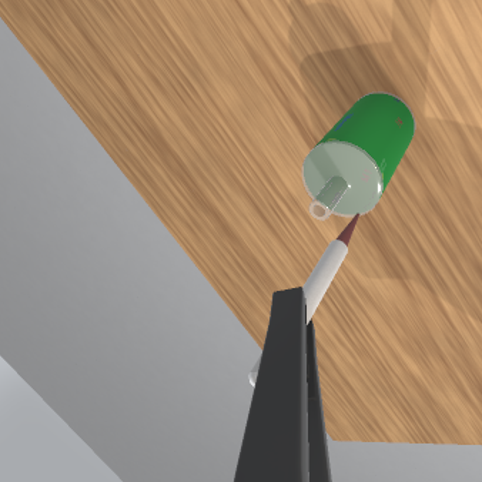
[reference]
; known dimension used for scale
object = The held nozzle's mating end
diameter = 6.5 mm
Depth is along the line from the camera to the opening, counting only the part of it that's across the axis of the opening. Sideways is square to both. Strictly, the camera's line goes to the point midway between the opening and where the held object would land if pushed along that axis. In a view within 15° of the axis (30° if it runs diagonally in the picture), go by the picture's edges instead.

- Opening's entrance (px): (318, 211)
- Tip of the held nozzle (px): (358, 214)
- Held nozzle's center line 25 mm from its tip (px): (340, 244)
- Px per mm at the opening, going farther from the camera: 1.5
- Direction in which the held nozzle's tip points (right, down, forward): [0.42, -0.50, 0.76]
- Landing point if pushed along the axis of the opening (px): (359, 211)
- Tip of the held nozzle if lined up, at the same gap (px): (317, 213)
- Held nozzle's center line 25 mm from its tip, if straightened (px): (340, 244)
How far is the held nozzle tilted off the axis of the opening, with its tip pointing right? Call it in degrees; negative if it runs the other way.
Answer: 0
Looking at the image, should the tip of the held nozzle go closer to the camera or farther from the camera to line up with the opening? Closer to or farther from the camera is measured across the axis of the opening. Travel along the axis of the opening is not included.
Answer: Farther
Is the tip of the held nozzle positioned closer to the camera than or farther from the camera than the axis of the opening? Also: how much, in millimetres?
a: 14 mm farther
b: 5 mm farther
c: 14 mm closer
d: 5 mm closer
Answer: c
